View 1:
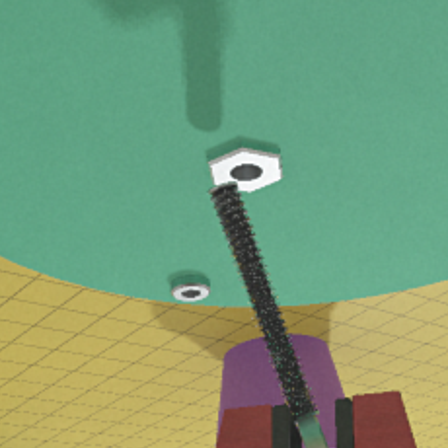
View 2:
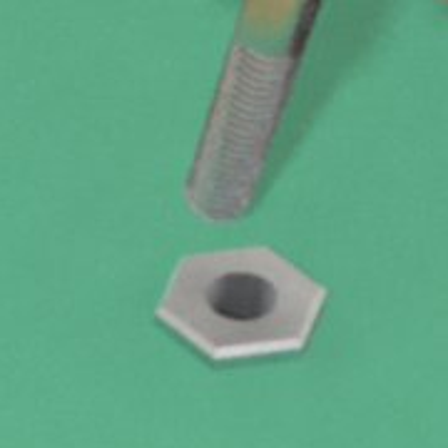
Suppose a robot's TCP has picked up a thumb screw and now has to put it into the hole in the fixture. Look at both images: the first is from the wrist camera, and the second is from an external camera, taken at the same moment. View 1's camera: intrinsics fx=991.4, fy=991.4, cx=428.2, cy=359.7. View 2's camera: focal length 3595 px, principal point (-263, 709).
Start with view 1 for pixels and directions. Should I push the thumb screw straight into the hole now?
No. Swing the thumb screw's back end 13 degrees left and 21 degrees toward the camera, pivoting on its tip. Move the thumb screw 3.1 mm right and 3.8 mm away from the camera. Then push it straight in.
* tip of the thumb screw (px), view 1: (222, 185)
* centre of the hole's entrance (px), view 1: (246, 172)
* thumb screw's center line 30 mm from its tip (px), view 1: (305, 417)
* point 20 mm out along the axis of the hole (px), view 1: (263, 316)
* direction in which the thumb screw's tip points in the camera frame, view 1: [-0.33, -0.94, -0.07]
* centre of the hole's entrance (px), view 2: (241, 296)
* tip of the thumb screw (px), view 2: (216, 193)
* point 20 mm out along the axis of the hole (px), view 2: (263, 26)
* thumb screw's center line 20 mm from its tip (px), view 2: (269, 38)
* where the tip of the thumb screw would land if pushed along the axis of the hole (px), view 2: (213, 243)
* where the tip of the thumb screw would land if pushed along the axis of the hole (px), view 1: (219, 158)

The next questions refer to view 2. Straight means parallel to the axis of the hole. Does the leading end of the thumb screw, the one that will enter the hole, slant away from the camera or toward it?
away

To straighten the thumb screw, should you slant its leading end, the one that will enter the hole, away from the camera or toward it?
toward
